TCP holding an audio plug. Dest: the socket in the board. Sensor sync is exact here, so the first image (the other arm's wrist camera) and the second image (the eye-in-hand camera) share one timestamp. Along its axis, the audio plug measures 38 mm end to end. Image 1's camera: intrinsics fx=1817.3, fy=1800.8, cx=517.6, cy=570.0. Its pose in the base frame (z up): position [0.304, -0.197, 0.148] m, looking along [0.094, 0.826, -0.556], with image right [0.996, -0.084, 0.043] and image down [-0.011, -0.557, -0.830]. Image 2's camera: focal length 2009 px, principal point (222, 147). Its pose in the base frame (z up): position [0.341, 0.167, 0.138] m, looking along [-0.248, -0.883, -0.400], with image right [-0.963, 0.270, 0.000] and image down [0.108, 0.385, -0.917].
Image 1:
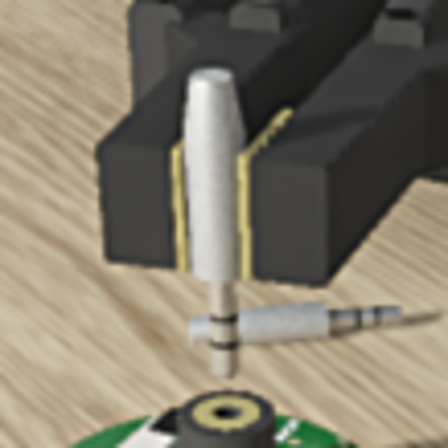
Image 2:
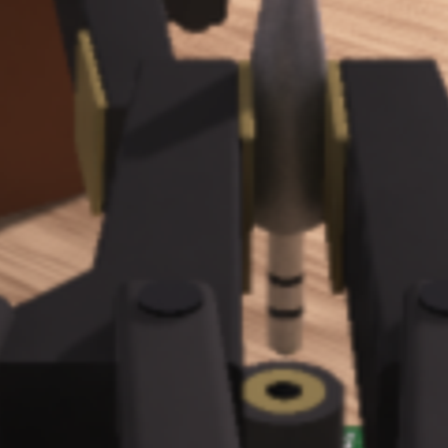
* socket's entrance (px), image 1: (227, 412)
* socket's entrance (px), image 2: (283, 391)
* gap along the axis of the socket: 5.1 mm
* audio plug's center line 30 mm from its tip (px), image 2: (288, 59)
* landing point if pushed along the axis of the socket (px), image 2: (284, 394)
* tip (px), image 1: (226, 374)
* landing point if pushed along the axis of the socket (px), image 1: (228, 410)
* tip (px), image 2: (284, 349)
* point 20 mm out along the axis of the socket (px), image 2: (286, 206)
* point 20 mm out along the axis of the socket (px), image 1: (219, 265)
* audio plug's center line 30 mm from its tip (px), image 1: (214, 142)
